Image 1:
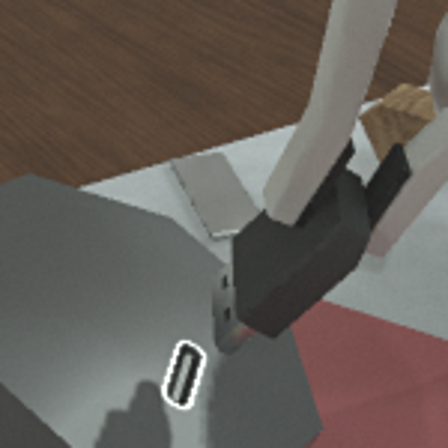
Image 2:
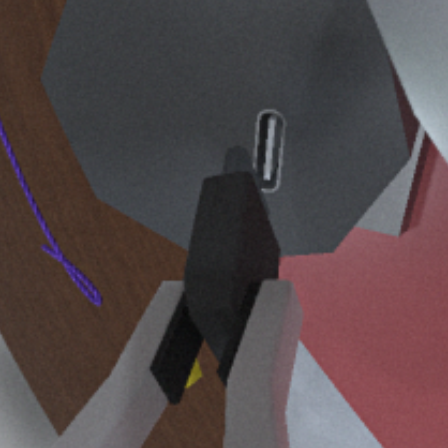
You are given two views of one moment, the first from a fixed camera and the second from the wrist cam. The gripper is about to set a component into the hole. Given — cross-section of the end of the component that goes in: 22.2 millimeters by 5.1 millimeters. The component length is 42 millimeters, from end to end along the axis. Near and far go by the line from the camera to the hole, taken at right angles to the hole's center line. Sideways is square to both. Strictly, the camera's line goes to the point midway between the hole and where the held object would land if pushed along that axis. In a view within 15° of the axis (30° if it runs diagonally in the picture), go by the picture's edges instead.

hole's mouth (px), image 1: [184, 374]
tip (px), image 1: [221, 316]
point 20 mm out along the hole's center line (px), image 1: [229, 307]
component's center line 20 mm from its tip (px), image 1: [281, 262]
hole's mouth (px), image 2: [268, 152]
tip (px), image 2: [248, 183]
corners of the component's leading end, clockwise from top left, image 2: [223, 147], [245, 143], [271, 216], [251, 219]
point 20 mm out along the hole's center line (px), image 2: [242, 202]
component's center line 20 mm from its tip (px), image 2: [238, 250]
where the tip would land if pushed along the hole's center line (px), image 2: [269, 144]
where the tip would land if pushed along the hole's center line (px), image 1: [186, 368]
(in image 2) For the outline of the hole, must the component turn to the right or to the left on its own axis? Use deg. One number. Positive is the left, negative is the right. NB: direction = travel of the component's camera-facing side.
-18.1
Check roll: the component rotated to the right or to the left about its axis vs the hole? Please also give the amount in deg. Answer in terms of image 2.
left, 18.1°
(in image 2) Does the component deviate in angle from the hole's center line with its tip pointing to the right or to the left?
left
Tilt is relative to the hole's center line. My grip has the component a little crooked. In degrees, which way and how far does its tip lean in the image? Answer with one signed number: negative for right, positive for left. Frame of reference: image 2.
12.6°
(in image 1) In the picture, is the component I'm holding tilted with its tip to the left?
Yes
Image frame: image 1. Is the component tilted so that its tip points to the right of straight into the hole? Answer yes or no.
no
